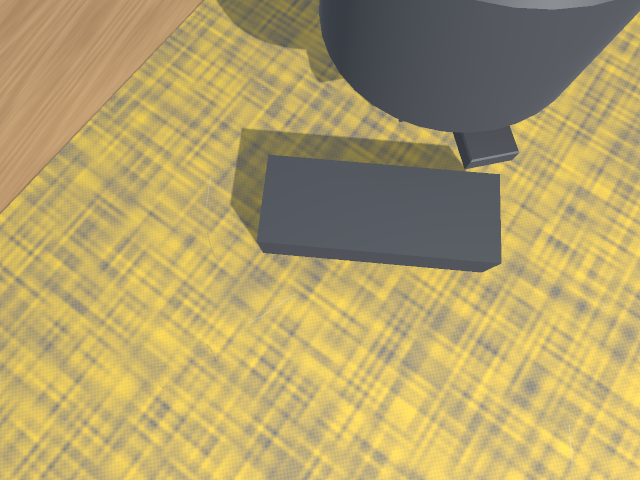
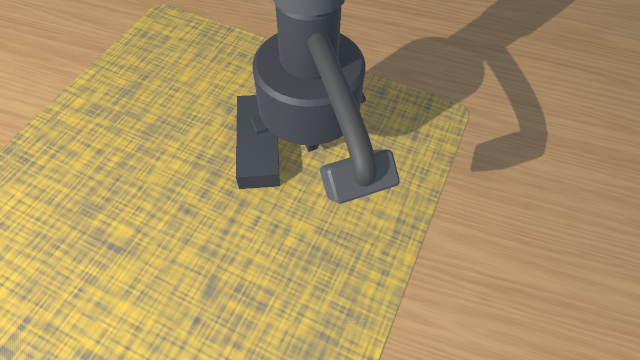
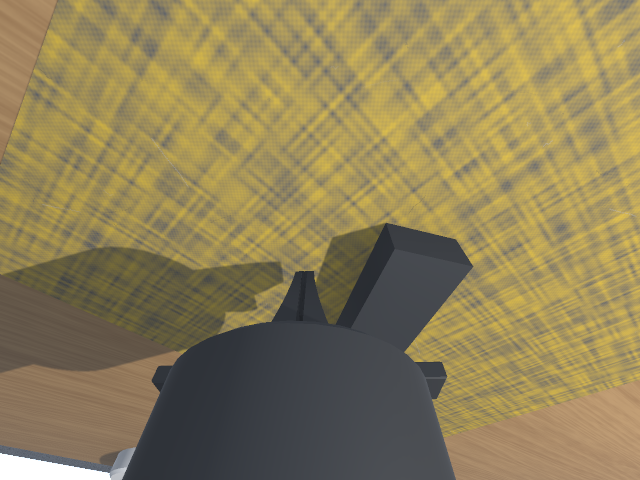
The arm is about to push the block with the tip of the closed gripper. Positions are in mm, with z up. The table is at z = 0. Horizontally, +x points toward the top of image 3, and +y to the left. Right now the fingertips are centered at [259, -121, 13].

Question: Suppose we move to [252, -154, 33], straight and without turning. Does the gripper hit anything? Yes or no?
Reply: No

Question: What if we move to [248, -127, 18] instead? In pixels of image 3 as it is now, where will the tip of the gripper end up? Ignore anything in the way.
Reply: [318, 303]

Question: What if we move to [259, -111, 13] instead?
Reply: [286, 281]
